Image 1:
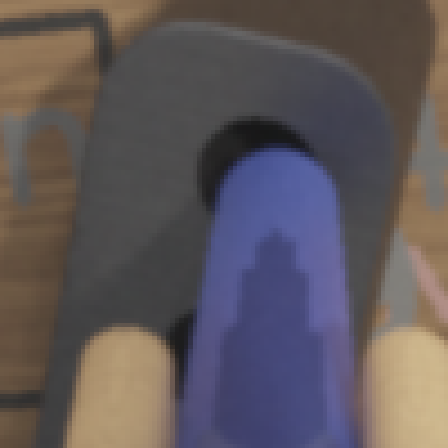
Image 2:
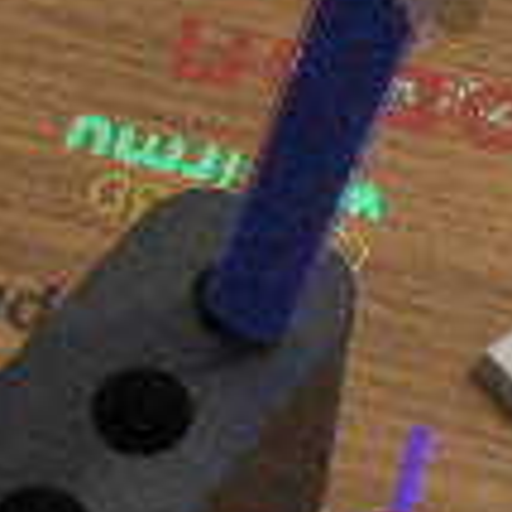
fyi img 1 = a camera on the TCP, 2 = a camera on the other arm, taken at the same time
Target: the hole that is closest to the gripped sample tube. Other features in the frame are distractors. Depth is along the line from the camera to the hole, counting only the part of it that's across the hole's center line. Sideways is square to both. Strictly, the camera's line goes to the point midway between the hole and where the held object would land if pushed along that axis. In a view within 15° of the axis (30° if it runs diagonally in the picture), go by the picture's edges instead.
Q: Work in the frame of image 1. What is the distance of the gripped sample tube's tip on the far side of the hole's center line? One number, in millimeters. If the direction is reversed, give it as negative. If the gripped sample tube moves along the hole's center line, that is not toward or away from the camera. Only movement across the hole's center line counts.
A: 0.6

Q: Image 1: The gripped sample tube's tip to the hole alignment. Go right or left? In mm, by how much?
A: 3.6 mm left

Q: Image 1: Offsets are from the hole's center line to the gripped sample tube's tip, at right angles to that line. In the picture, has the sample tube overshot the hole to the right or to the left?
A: It has overshot to the right.

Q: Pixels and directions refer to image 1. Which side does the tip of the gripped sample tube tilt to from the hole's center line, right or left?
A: Left

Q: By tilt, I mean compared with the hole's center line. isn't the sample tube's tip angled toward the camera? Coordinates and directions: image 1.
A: no

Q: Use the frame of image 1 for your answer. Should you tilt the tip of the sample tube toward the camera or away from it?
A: toward
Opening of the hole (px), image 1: (258, 178)
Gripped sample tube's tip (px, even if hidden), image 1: (277, 206)
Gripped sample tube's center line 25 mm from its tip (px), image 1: (275, 264)
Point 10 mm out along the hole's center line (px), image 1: (242, 205)
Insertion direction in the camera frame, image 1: [0.16, -0.20, 0.97]
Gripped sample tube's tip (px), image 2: (251, 304)
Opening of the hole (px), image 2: (238, 299)
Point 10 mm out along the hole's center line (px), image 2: (241, 260)
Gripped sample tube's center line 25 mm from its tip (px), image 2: (292, 200)
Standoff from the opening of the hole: 3.5 mm
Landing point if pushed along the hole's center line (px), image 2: (250, 317)
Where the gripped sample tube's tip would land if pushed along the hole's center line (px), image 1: (282, 197)

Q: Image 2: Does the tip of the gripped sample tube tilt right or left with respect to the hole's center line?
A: Left

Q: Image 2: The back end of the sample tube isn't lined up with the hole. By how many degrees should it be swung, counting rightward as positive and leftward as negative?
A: -10°

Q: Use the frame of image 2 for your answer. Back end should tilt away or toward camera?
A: toward

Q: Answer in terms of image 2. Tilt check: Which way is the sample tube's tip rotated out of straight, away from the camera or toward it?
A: The tip is rotated 2° toward the camera.
